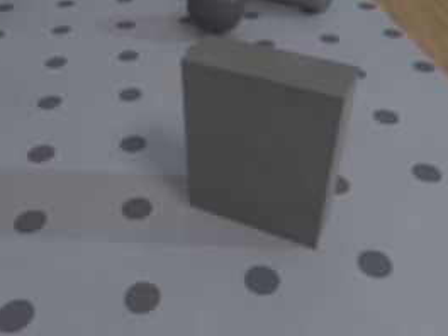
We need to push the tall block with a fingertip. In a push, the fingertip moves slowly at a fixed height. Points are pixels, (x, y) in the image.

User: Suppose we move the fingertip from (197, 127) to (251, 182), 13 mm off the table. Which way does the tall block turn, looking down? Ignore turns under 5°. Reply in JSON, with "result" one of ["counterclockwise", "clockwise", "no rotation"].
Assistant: {"result": "counterclockwise"}
